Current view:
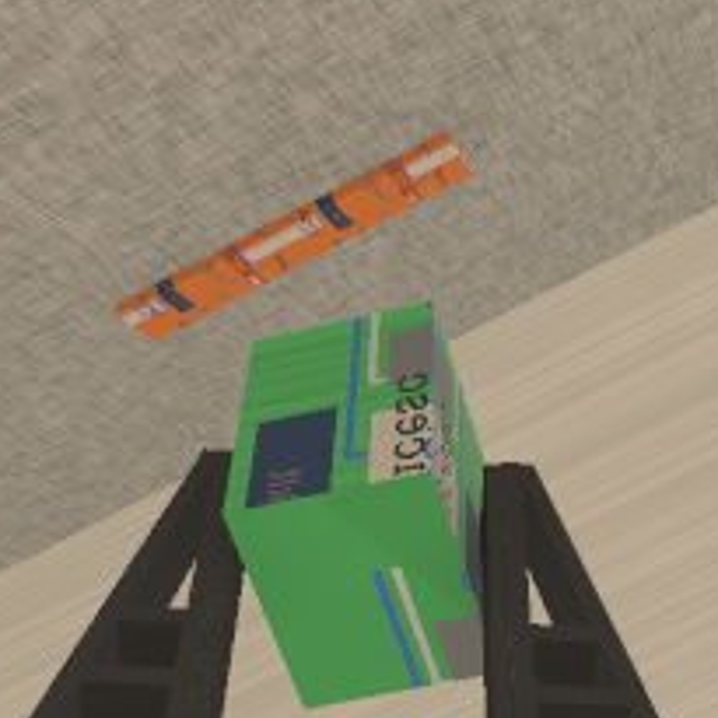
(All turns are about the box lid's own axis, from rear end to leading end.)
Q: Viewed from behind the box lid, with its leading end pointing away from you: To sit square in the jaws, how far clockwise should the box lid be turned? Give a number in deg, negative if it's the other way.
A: 18
